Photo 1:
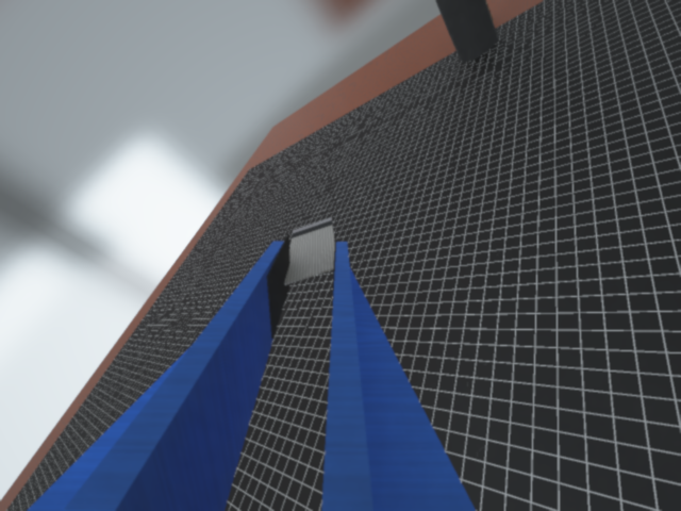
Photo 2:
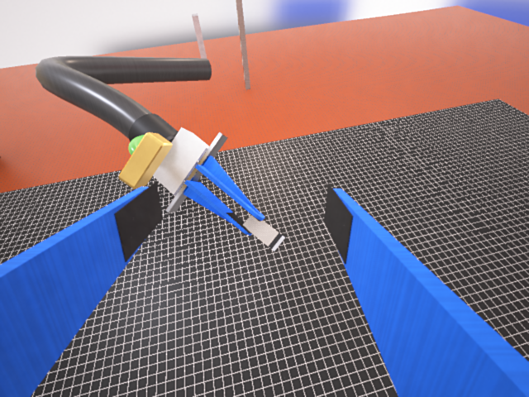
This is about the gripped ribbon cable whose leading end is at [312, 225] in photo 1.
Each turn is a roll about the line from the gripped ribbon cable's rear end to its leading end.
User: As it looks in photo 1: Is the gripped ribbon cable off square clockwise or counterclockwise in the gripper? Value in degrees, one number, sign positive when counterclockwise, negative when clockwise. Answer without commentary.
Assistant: 19
